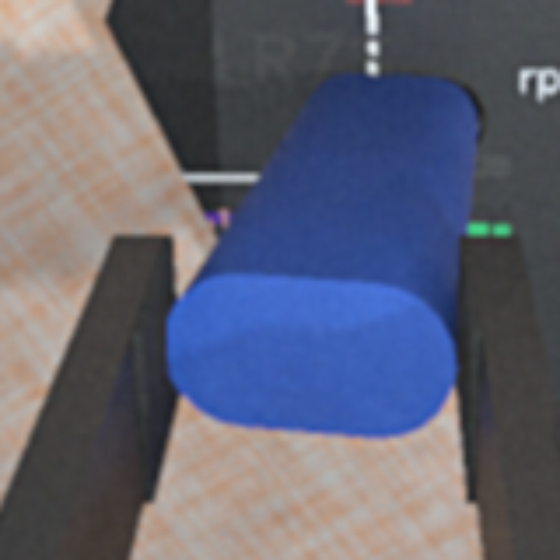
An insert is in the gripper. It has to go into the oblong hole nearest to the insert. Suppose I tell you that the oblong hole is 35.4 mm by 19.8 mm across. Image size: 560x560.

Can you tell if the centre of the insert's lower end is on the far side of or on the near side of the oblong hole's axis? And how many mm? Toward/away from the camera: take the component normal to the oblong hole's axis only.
2.5 mm to the near side
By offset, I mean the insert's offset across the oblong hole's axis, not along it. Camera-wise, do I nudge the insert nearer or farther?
farther
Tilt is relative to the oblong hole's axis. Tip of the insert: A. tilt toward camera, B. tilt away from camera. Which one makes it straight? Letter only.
A
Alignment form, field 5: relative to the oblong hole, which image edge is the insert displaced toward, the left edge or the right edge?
Left edge
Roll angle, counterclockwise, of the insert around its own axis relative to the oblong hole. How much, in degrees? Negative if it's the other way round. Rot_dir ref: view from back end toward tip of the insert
-1
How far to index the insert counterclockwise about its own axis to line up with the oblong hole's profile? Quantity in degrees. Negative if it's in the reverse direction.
1
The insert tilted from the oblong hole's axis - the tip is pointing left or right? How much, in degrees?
6° right
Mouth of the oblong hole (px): (399, 120)
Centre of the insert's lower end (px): (390, 122)
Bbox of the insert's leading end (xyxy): [305, 73, 476, 170]
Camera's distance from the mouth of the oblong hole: 21.7 cm
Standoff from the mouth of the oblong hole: 5.9 mm
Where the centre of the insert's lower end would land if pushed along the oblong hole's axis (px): (390, 109)
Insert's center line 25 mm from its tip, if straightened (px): (387, 184)
